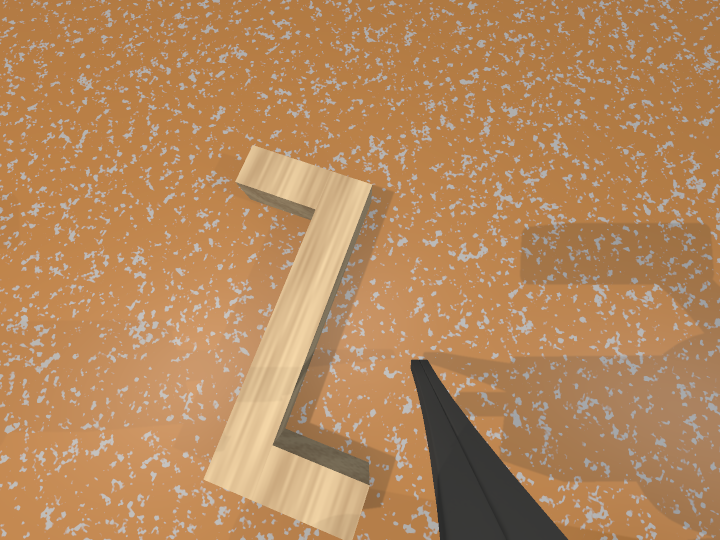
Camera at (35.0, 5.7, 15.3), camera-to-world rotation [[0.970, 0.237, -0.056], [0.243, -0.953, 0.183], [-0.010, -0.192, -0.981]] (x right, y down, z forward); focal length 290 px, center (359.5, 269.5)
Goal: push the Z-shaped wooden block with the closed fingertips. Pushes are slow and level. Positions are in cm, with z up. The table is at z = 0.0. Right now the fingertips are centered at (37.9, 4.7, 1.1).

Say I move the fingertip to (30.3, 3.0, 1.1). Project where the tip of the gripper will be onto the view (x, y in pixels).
(253, 357)

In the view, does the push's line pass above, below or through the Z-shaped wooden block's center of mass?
Below it

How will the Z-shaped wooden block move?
It slides, and turns clockwise by about 20° (seen from above).

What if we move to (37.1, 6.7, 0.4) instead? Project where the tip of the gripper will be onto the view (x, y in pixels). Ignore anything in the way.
(408, 318)
